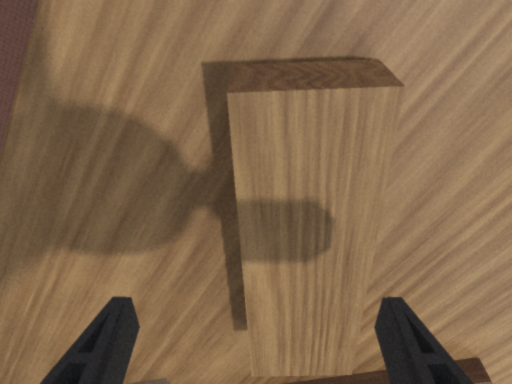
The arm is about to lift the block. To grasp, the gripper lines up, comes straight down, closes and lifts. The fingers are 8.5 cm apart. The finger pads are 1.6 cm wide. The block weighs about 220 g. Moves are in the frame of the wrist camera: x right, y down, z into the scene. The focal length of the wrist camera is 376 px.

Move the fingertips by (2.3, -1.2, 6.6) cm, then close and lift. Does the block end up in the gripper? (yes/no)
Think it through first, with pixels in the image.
Open fingertips: (220, 248) and (380, 248)
Their height above the table: 1.4 cm
Way in: clear.
The fingers overlap it by 2.0 cm from their tips.
Width at the pads: 6.1 cm
Once gripped, the pads press on it head-on.
Weight: about 220 g
Center of mass: (303, 248), 0.3 cm horizontally from the middle of where it's gripped
The pads can hold that.
Answer: yes

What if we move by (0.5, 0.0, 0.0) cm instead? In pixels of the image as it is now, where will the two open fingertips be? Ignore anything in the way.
(150, 311) and (391, 312)

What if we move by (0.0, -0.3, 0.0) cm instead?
(137, 302) and (378, 302)
